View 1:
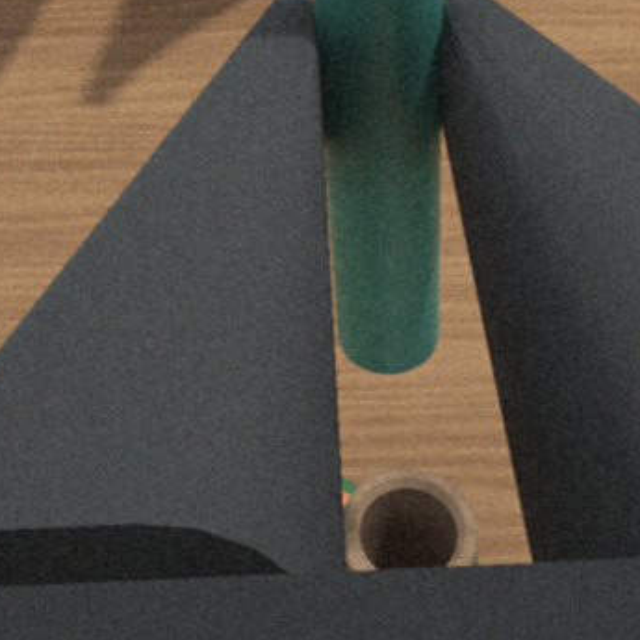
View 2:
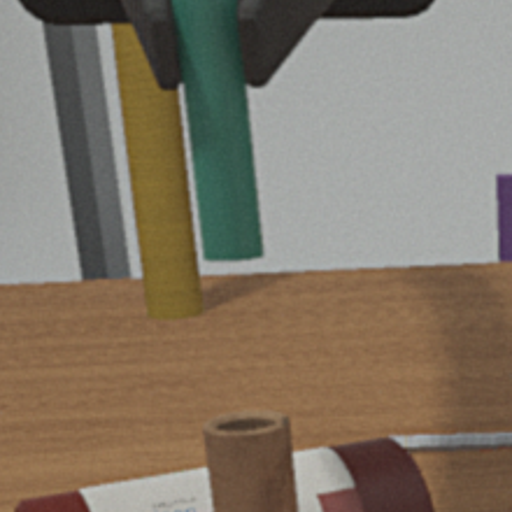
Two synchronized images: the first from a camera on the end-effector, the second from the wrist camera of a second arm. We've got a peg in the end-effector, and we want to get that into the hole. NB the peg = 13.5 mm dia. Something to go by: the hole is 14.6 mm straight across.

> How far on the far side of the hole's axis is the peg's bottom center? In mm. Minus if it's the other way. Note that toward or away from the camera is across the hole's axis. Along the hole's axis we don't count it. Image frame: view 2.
-6
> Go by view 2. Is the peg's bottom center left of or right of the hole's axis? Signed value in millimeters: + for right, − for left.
1
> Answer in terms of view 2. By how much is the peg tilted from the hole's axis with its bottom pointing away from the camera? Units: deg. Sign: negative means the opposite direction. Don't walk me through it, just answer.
0
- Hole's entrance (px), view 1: (408, 528)
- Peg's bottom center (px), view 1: (387, 331)
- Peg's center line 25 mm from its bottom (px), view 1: (384, 203)
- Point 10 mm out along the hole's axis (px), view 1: (407, 492)
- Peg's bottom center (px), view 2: (234, 257)
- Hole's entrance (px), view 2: (246, 421)
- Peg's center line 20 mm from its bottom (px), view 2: (223, 165)
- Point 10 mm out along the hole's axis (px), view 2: (241, 380)
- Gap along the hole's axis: 40 mm
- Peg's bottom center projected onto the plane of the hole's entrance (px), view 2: (252, 427)
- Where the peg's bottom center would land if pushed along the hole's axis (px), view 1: (392, 494)
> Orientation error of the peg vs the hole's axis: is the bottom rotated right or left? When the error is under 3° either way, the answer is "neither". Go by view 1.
neither
